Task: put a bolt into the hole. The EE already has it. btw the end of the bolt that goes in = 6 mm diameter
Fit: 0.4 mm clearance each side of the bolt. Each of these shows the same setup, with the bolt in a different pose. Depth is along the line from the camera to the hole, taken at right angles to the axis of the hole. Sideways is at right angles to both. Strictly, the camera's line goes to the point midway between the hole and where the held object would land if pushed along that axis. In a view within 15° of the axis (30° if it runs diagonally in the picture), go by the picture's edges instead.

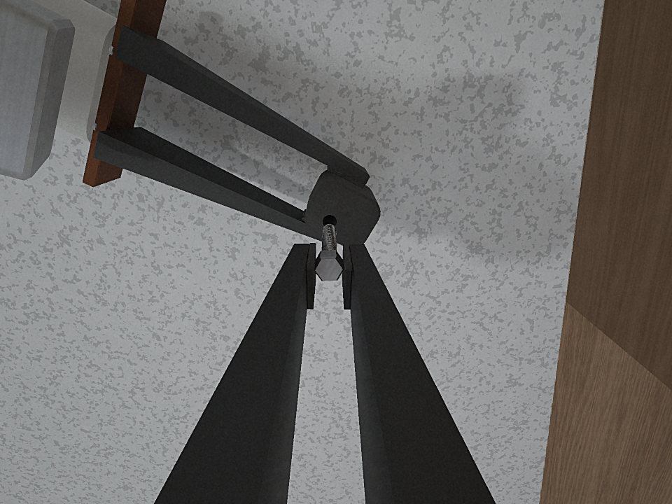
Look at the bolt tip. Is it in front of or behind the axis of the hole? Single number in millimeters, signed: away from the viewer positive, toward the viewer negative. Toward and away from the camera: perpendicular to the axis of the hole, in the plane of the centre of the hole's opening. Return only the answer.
0.0
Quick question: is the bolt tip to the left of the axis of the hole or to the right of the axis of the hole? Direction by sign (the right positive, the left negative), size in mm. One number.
0.0
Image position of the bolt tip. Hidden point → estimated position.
(329, 229)
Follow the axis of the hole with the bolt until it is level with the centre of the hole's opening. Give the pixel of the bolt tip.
(329, 221)
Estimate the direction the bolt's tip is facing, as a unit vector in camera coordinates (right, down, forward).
[-0.01, -0.40, 0.92]
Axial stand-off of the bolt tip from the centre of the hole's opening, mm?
11.2 mm

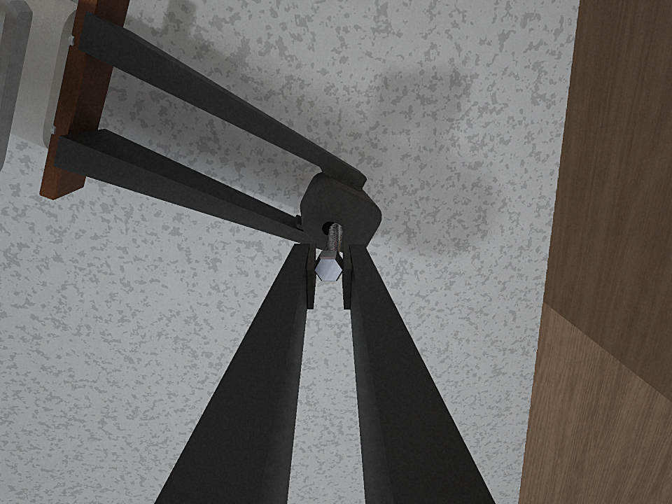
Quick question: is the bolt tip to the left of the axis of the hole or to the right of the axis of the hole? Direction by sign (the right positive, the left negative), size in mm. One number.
2.7
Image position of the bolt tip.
(336, 229)
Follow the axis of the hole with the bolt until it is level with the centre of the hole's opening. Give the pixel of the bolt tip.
(335, 227)
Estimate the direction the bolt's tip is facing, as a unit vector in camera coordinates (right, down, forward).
[0.07, -0.41, 0.91]
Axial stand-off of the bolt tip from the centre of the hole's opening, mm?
1.9 mm

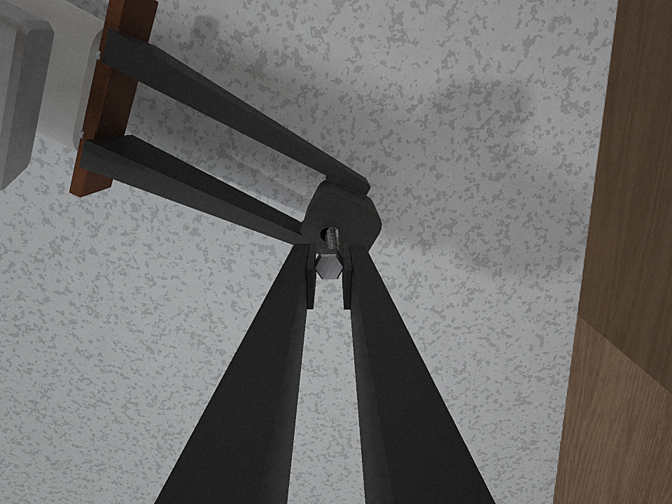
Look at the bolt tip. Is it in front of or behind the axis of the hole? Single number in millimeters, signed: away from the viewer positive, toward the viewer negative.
-1.0
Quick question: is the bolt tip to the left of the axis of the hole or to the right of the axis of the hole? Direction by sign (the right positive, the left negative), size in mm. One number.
2.4
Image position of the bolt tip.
(332, 233)
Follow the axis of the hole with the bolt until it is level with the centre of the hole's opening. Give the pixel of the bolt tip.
(332, 232)
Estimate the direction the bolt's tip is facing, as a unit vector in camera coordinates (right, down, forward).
[0.03, -0.34, 0.94]
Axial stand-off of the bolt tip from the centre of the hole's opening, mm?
0.3 mm

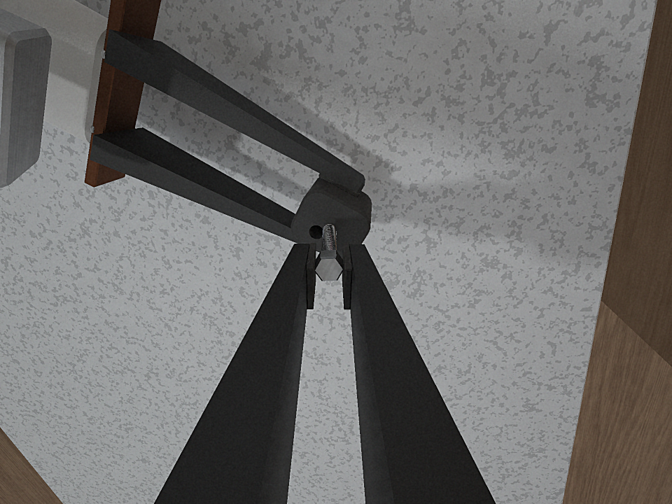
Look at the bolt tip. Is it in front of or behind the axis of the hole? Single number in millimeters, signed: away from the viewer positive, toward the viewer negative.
-4.1
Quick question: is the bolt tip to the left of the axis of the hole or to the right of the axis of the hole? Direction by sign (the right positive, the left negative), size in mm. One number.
5.1
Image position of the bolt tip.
(329, 229)
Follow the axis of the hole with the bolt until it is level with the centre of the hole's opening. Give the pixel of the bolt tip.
(329, 228)
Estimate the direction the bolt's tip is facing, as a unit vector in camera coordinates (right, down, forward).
[-0.01, -0.40, 0.92]
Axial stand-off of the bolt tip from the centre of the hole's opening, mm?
1.1 mm

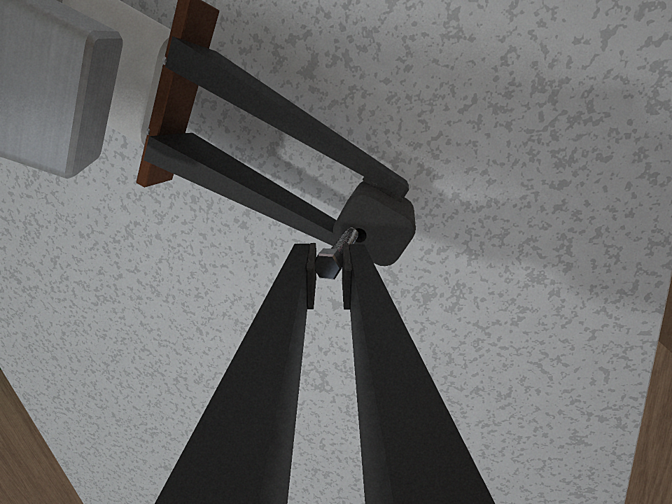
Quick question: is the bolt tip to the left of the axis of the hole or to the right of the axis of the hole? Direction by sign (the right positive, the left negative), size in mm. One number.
-3.1
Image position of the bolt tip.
(352, 233)
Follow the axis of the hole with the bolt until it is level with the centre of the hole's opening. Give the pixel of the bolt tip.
(352, 233)
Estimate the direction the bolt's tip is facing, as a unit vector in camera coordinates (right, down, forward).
[0.27, -0.33, 0.90]
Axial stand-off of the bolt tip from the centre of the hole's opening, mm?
0.4 mm

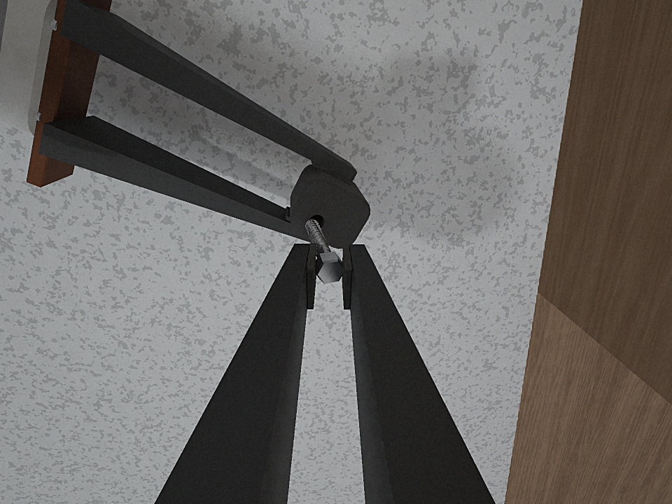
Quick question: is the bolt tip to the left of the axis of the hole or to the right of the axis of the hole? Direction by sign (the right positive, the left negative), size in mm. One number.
-2.5
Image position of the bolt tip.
(311, 225)
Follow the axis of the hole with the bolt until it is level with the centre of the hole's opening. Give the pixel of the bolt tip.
(311, 222)
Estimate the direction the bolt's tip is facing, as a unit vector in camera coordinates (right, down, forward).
[-0.23, -0.48, 0.85]
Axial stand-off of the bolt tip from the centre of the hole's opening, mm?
2.8 mm

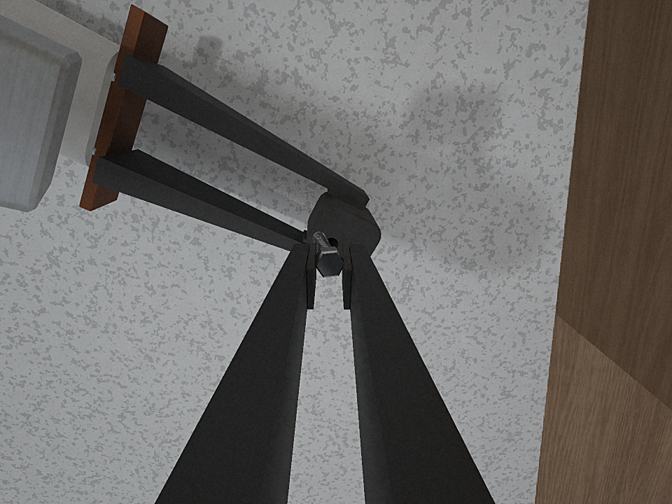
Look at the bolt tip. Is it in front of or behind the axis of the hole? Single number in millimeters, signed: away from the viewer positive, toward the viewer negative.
-7.0
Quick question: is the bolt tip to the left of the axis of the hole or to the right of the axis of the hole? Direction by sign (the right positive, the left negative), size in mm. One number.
-5.5
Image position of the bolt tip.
(319, 237)
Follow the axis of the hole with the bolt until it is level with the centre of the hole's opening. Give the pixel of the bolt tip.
(319, 231)
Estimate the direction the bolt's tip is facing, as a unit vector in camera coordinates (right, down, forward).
[-0.15, -0.27, 0.95]
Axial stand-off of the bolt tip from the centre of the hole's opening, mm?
8.6 mm

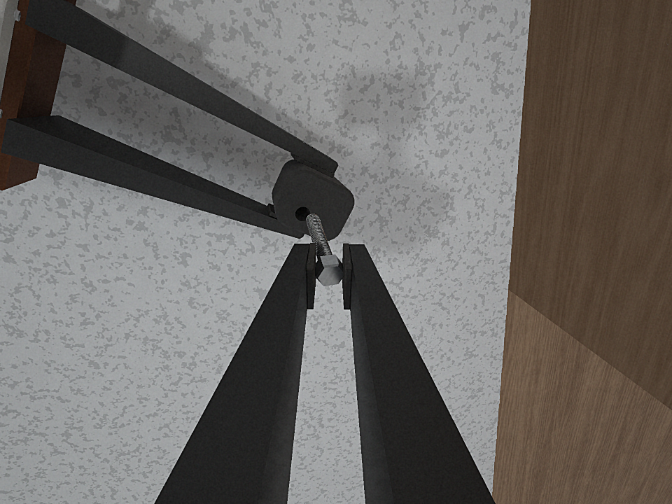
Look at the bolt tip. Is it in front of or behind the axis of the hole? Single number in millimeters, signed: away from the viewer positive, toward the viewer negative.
1.8
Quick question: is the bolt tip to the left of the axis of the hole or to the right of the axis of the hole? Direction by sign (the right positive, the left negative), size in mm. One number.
2.9
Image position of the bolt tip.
(312, 219)
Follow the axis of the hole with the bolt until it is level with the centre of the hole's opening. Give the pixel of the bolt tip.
(310, 214)
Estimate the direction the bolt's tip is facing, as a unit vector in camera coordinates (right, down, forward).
[-0.22, -0.57, 0.79]
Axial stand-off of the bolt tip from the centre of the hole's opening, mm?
6.3 mm
